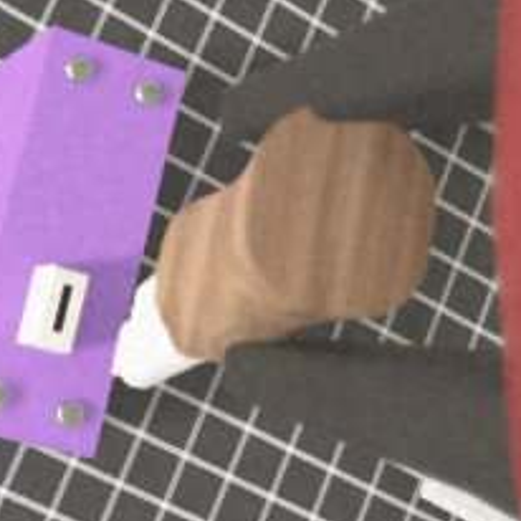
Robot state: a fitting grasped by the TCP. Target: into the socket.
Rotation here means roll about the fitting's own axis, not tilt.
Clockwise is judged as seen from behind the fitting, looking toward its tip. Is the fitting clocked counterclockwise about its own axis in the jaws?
No
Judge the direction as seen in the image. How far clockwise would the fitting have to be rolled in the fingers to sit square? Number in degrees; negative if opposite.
-15
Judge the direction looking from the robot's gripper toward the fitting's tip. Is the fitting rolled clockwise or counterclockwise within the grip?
Clockwise
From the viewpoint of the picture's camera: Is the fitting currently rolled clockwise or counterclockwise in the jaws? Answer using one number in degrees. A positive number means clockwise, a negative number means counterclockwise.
15
